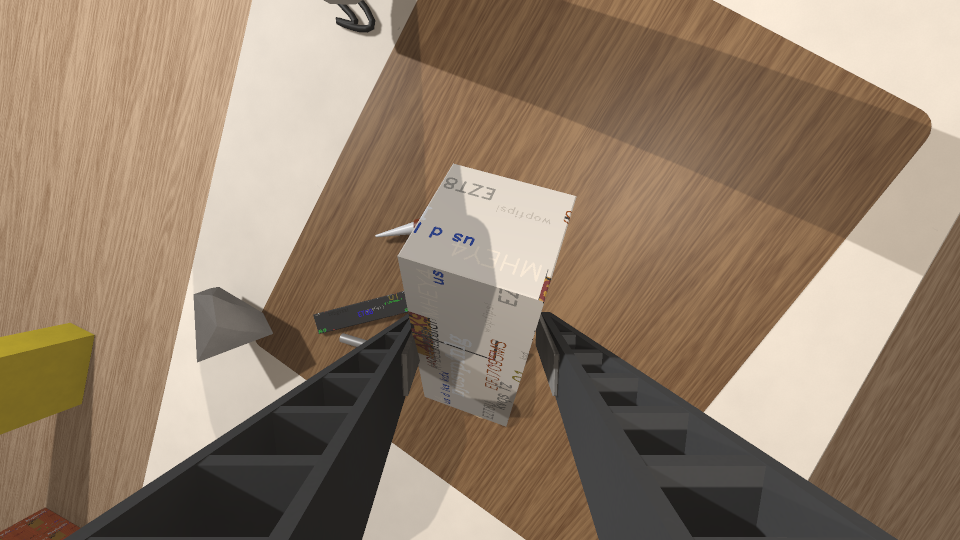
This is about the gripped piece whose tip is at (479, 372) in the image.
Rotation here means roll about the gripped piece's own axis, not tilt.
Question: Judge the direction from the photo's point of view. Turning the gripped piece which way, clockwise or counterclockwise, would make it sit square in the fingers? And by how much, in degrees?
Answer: counterclockwise, 19°
